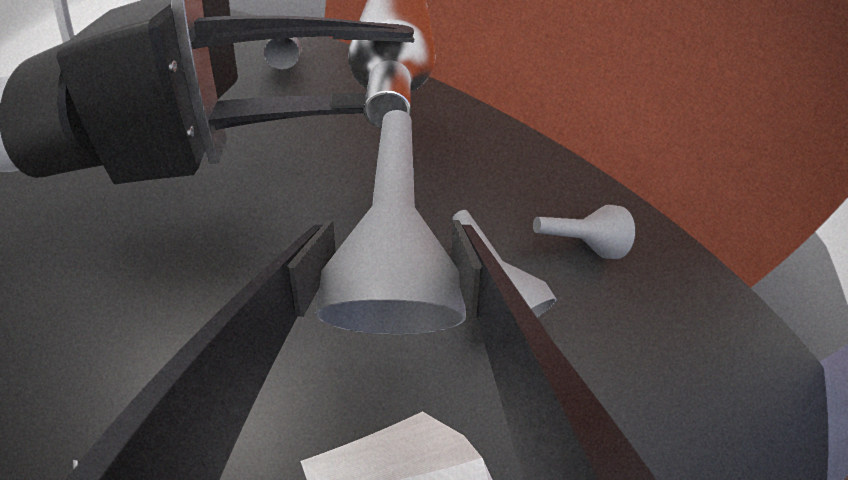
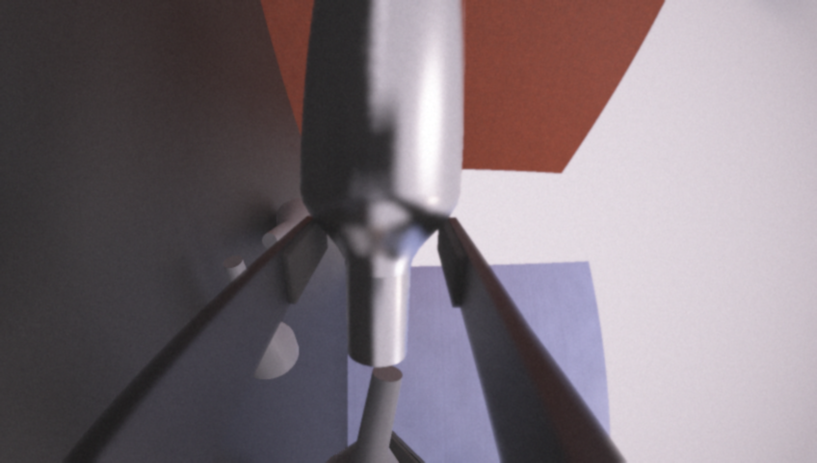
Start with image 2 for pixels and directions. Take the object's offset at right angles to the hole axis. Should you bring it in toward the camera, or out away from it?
In toward the camera
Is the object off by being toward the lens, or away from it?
Away from the lens, 4 mm.
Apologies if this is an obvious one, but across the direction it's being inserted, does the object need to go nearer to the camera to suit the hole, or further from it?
nearer
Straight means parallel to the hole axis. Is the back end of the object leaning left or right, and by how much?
Left, 9°
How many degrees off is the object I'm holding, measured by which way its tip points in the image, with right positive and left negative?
9°
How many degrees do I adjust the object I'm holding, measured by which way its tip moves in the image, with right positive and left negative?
-9°
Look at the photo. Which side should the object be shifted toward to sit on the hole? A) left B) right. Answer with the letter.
A
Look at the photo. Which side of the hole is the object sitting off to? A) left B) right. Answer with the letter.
B
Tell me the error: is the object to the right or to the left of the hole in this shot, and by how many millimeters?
To the right, 3 millimeters
